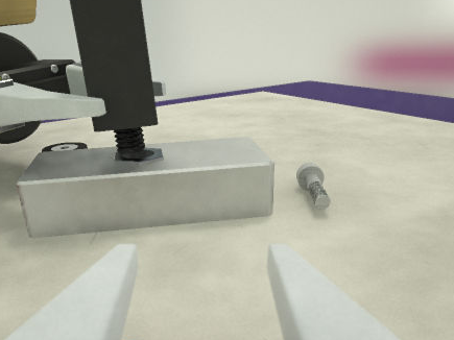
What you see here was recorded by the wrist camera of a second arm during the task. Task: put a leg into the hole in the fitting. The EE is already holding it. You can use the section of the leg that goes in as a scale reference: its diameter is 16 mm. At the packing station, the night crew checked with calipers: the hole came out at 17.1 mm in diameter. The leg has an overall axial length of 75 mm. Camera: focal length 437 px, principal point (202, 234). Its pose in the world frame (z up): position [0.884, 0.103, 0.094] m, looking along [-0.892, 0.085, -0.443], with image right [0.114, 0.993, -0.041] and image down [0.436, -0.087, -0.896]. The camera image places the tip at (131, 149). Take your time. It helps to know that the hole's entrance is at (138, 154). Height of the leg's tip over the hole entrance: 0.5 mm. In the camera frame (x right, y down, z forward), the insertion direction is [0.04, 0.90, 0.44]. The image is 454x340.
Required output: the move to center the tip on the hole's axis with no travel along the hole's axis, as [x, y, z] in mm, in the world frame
[8.4, 4.0, 0.0]
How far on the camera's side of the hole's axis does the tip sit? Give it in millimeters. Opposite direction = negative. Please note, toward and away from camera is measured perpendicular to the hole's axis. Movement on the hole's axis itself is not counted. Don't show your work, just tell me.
-9
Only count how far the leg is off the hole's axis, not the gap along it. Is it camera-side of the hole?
No.
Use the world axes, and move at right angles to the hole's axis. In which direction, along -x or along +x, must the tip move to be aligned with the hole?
+x
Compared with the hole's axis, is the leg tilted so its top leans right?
No
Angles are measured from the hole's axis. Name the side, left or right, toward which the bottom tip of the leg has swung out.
right
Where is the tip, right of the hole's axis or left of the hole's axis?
Left
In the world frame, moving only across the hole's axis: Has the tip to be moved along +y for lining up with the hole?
Yes
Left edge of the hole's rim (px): (122, 155)
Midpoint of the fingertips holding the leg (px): (135, 97)
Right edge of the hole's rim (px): (154, 152)
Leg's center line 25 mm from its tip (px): (123, 102)
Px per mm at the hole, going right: 1.9
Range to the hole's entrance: 23.8 cm
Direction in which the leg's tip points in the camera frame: [0.08, 0.88, 0.47]
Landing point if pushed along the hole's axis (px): (131, 150)
